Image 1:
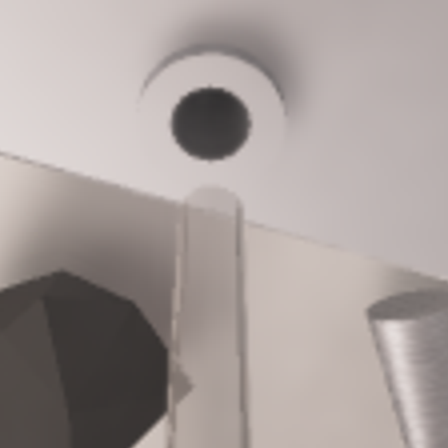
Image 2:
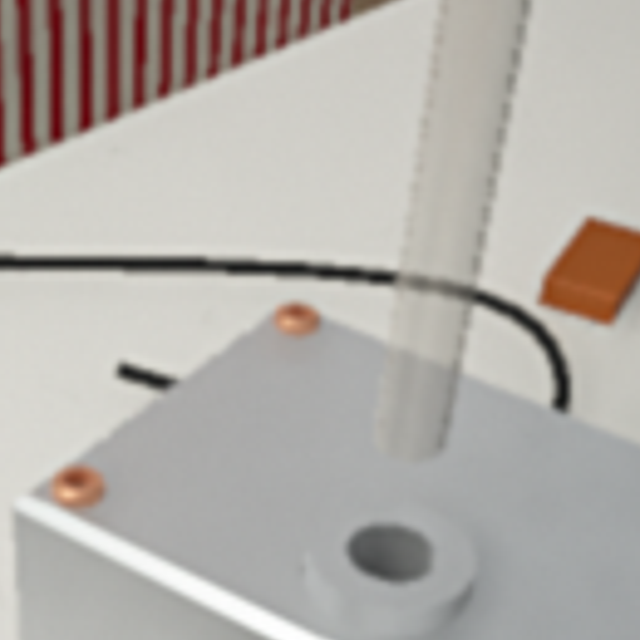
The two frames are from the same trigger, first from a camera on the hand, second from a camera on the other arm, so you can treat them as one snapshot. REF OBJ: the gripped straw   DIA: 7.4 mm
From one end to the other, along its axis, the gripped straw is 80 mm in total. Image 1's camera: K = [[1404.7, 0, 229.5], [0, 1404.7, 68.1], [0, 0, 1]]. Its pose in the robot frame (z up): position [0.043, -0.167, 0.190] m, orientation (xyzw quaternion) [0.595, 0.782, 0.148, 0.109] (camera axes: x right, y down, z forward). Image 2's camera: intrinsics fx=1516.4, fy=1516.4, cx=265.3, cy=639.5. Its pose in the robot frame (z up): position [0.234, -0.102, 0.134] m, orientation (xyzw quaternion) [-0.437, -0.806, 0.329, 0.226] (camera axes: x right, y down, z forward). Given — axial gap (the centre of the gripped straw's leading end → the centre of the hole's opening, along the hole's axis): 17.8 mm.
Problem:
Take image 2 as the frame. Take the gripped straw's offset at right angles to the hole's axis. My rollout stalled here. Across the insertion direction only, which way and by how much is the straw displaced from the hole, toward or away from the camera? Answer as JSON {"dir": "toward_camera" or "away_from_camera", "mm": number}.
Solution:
{"dir": "toward_camera", "mm": 3.6}
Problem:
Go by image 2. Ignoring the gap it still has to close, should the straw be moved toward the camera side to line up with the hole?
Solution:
No
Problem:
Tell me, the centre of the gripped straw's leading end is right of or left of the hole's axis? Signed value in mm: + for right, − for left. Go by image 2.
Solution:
-0.1
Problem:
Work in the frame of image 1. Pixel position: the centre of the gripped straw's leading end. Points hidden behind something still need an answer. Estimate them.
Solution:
(211, 214)
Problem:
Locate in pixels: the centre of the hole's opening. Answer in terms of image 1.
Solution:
(210, 124)
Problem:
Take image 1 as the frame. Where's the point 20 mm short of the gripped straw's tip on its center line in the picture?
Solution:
(210, 304)
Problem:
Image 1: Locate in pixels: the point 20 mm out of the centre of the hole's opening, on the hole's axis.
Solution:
(209, 195)
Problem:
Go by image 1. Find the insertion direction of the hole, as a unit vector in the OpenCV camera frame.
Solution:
[-0.01, -0.36, 0.93]
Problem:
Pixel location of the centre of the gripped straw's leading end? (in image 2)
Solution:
(409, 440)
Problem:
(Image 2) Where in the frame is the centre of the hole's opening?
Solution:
(391, 552)
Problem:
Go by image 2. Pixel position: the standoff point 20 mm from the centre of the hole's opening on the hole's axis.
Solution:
(417, 402)
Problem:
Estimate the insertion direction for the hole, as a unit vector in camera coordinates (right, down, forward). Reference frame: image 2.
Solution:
[-0.08, 0.73, 0.68]
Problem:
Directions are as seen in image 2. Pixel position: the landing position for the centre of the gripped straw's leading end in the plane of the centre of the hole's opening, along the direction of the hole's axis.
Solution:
(387, 572)
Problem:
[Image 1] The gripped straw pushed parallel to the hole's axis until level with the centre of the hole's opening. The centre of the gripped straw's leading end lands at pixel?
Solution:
(212, 150)
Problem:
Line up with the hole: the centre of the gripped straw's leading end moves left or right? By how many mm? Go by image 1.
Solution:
0.3 mm left
